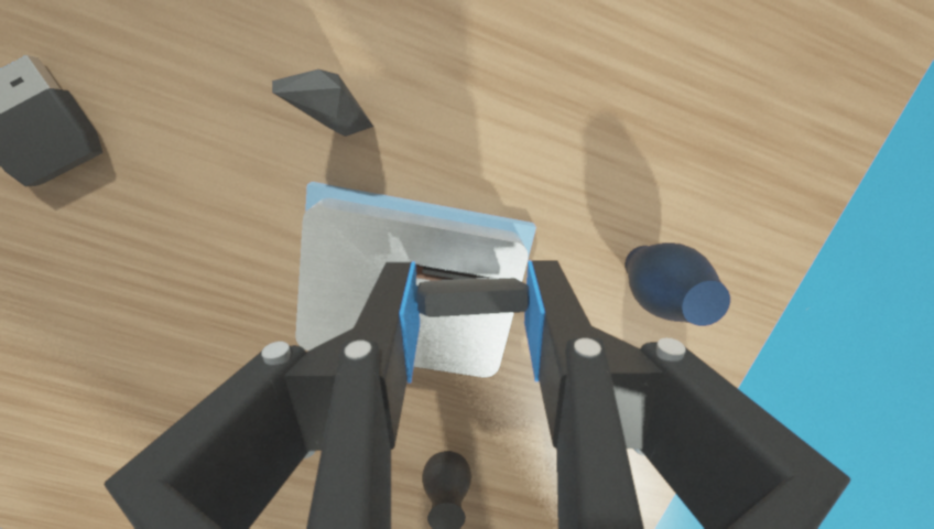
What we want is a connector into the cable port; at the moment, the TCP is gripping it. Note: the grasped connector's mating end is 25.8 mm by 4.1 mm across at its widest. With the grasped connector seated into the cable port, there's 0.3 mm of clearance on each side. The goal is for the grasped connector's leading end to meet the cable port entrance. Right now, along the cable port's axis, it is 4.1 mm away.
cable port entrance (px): [454, 277]
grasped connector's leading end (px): [465, 285]
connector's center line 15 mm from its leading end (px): [470, 293]
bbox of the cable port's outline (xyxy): [411, 263, 496, 291]
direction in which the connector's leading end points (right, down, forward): [-0.10, -0.10, 0.99]
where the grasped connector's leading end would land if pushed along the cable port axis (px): [464, 280]
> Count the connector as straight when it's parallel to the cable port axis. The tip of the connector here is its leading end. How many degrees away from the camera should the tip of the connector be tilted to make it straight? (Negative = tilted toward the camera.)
-16°
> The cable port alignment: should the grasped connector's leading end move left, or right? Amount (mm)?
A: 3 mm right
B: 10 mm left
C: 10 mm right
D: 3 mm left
D
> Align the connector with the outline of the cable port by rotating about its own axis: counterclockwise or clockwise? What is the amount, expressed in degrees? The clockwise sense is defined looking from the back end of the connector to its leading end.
12 deg clockwise
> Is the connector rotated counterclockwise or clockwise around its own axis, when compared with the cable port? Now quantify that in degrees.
12 deg counterclockwise
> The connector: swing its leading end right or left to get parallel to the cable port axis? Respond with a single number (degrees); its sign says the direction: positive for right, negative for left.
5
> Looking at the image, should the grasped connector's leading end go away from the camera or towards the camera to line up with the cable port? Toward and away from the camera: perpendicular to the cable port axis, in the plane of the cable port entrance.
towards
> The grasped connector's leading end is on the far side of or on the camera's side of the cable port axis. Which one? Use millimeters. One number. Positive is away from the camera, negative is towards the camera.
1
